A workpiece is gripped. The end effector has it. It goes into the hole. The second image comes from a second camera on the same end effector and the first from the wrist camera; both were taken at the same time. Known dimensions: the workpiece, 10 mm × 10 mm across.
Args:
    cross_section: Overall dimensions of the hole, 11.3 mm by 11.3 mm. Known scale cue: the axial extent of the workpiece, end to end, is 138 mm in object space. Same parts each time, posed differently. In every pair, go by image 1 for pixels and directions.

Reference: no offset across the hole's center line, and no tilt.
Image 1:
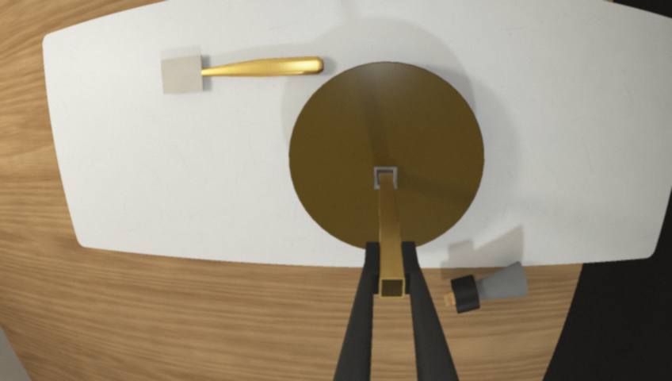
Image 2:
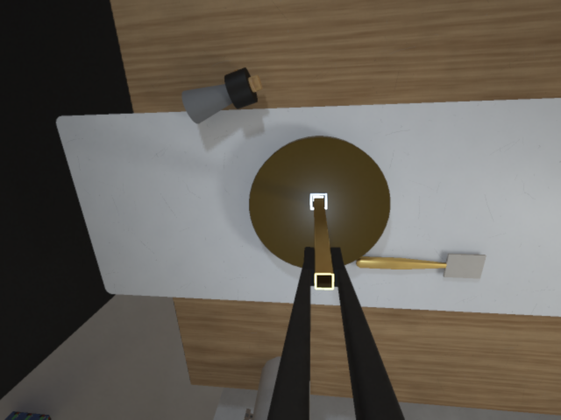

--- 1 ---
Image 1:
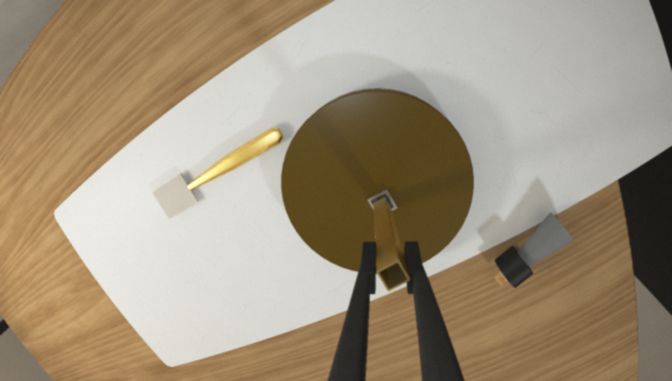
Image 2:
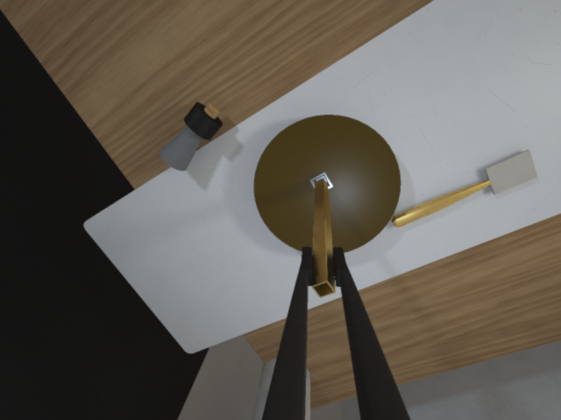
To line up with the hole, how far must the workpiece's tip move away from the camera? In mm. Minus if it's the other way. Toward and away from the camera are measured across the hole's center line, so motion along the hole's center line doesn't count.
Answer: -0.2

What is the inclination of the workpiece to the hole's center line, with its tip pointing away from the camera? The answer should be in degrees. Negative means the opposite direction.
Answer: 10.7

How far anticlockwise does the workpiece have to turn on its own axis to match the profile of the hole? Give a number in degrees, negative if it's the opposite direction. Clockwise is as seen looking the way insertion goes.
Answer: -1.0
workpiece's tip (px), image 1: [382, 205]
